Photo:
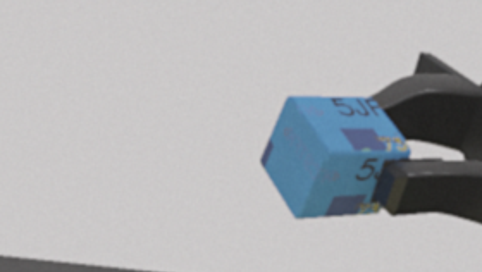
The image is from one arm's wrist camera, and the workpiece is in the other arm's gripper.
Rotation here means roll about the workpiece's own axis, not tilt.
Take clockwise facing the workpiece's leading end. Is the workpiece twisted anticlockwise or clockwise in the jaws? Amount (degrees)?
clockwise, 12°
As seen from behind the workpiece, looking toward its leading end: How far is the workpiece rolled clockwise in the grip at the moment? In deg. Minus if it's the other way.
-12
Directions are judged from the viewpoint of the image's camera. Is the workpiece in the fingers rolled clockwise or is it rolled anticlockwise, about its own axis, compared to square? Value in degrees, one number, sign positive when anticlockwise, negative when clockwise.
-12
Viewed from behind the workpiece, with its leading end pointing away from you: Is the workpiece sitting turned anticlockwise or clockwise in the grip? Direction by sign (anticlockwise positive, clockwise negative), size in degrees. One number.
+12
